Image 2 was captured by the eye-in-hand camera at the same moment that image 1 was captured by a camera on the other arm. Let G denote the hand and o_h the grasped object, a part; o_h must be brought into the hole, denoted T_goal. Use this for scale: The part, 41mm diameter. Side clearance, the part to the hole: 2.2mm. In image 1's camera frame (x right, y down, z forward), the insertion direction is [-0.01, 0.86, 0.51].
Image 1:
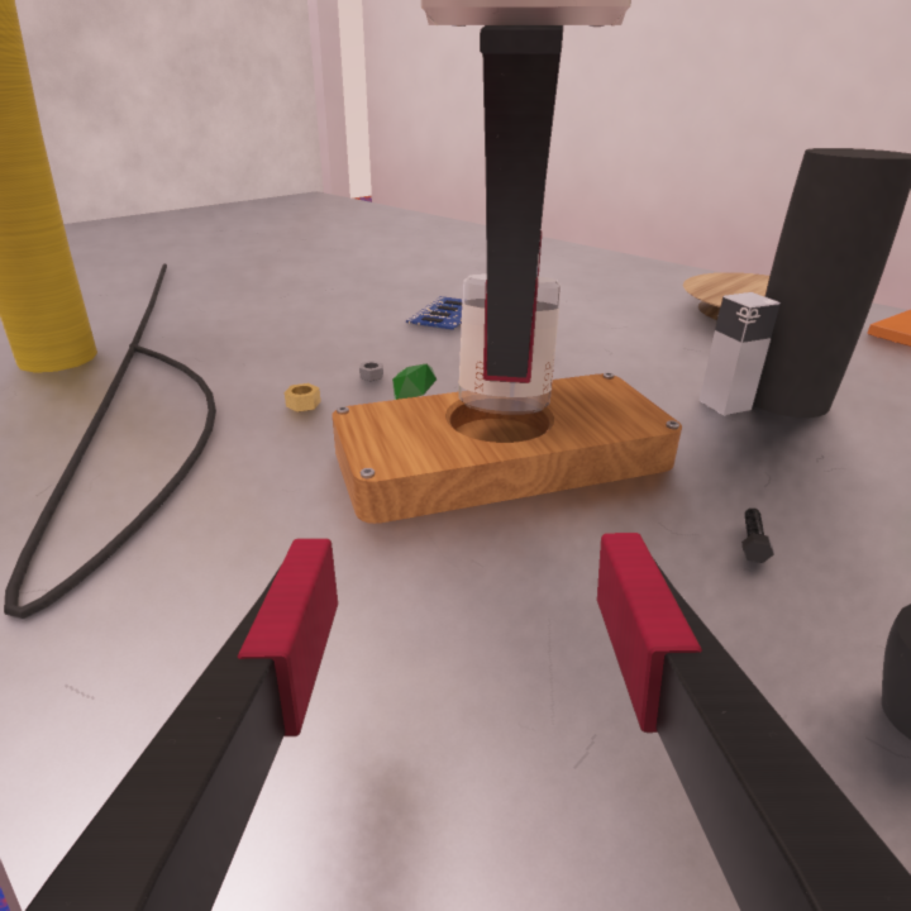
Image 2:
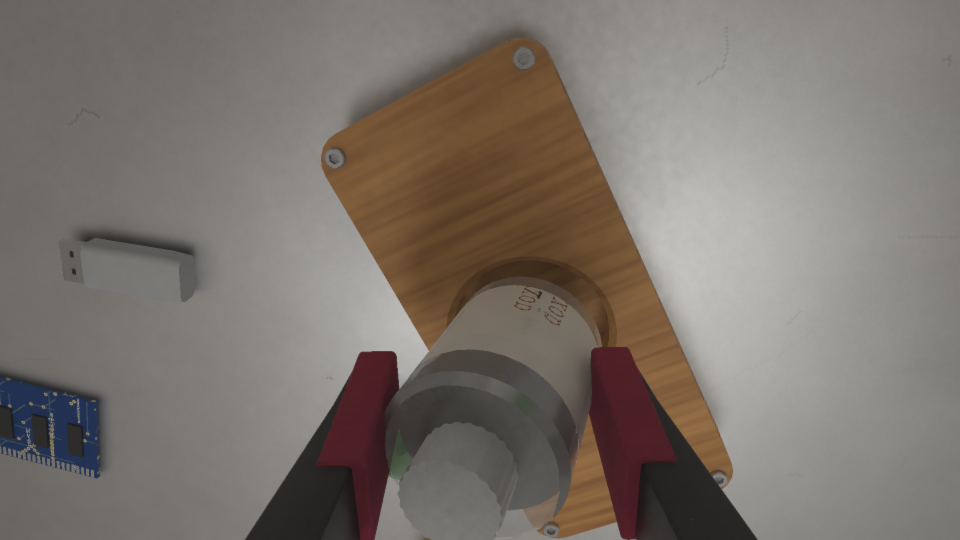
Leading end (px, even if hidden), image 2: (528, 342)
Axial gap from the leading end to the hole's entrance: 7 mm
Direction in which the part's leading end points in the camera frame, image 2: [0.29, -0.36, 0.89]
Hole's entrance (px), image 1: (499, 416)
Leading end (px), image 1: (503, 402)

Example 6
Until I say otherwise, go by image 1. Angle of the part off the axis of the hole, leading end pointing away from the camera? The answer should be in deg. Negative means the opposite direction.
-11
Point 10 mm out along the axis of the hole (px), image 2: (528, 352)
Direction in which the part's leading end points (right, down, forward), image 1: [-0.04, 0.94, 0.34]
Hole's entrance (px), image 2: (530, 335)
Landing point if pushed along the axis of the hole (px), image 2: (529, 331)
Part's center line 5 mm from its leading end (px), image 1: (504, 391)
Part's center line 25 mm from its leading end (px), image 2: (505, 389)
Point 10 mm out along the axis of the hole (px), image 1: (500, 396)
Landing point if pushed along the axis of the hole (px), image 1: (503, 416)
